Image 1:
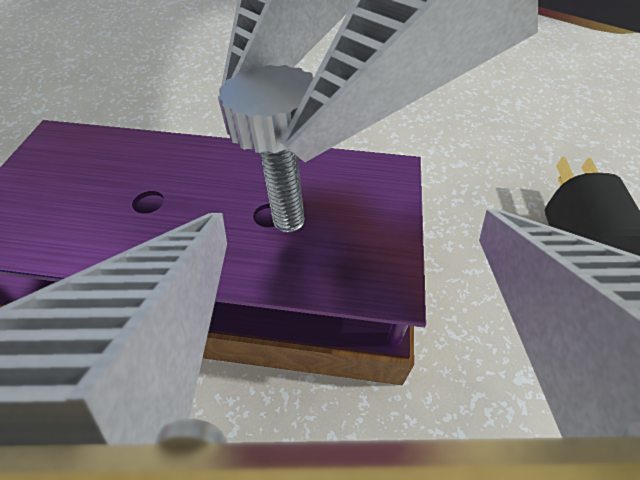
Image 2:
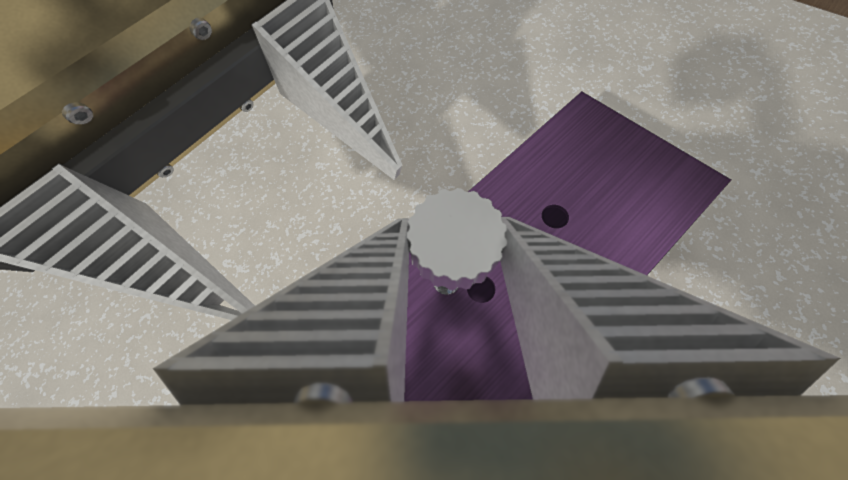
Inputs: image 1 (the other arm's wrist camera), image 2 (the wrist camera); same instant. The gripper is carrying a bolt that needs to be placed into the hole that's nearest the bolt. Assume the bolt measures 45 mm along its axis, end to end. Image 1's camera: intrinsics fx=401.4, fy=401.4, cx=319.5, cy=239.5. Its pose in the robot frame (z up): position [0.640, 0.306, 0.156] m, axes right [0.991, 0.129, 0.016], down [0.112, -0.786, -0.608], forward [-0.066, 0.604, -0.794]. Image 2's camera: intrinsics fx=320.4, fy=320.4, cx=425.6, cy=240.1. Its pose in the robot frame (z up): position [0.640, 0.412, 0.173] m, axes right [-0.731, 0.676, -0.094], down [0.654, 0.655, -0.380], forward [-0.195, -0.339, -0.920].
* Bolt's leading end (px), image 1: [289, 221]
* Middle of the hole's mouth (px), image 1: [269, 215]
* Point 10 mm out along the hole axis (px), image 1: [266, 195]
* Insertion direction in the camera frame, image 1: [-0.02, 0.61, 0.79]
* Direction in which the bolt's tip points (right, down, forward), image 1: [0.05, 0.66, 0.75]
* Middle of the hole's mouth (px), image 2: [481, 288]
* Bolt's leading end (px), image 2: [446, 281]
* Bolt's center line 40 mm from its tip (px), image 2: [455, 239]
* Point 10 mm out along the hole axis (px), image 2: [483, 282]
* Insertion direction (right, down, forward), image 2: [0.09, 0.38, 0.92]
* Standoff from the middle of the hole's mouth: 9.3 mm
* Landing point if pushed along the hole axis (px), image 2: [447, 287]
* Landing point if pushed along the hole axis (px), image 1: [290, 239]

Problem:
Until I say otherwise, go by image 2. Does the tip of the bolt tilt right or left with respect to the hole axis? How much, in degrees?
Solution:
Left, 5 degrees

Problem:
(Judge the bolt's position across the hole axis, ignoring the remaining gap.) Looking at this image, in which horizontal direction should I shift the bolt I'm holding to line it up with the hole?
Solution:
To the right.

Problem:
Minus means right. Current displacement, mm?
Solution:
13.2 mm

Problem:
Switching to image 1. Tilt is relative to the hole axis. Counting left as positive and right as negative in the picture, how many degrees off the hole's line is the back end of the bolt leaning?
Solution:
3°
